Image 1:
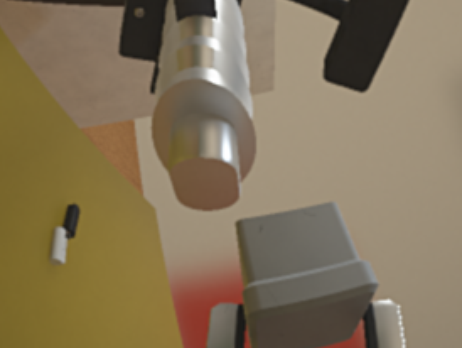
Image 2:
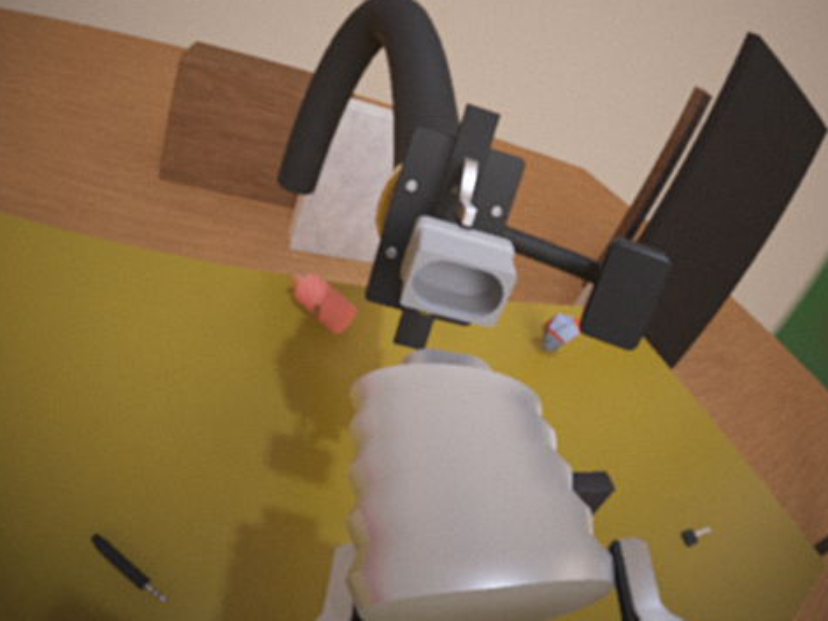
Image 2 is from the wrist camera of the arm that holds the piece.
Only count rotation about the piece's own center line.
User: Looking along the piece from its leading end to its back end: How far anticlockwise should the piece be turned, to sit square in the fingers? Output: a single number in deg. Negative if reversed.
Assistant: -19

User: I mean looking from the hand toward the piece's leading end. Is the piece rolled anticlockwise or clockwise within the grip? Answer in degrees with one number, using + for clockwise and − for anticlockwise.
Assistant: 19

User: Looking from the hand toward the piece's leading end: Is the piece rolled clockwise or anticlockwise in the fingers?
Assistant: clockwise
